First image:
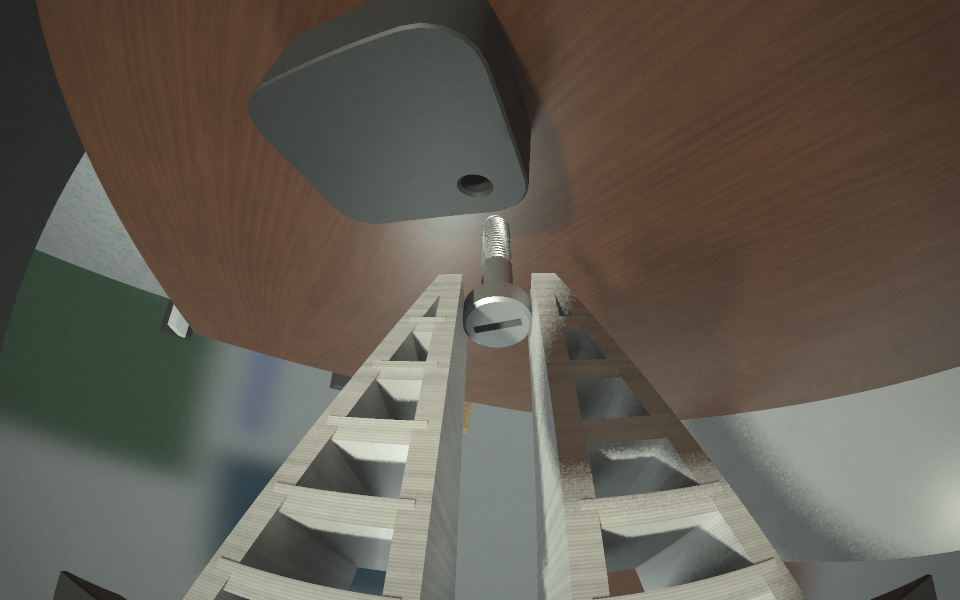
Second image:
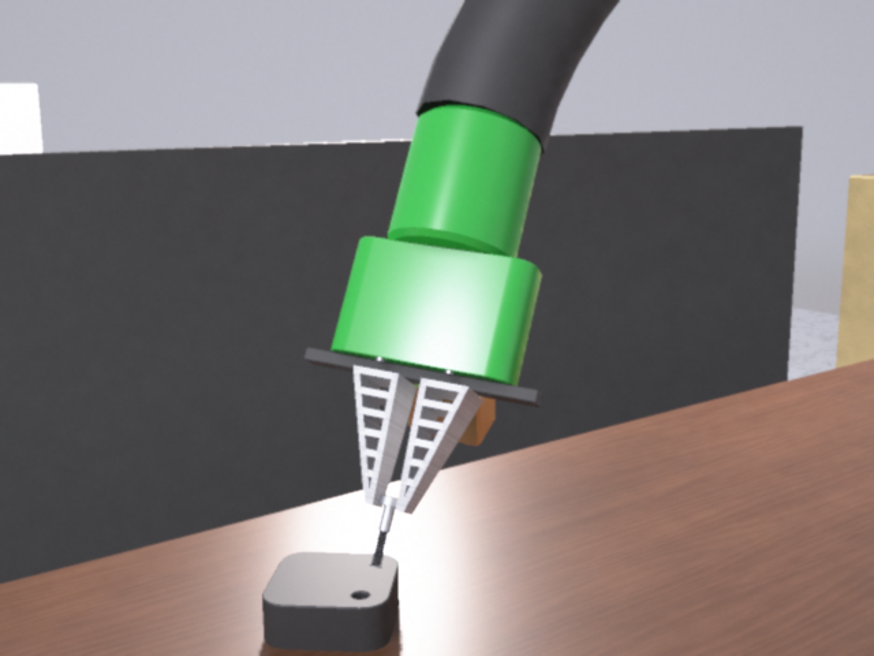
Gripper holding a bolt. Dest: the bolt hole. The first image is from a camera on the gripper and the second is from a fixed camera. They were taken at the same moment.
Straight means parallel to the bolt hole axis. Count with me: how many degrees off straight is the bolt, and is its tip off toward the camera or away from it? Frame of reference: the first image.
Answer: 28 degrees, away from the camera.
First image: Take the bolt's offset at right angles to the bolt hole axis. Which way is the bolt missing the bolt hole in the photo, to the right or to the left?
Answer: It's missing it to the right.
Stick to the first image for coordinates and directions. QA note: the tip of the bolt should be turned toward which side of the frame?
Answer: Right
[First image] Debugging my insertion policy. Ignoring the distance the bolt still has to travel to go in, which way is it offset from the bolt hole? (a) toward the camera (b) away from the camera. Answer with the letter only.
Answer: a
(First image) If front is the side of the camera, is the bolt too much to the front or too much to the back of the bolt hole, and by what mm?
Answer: Too much to the front, 3.5 mm.
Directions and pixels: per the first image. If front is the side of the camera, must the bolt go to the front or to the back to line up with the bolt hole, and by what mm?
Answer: To the back, 3.5 mm.
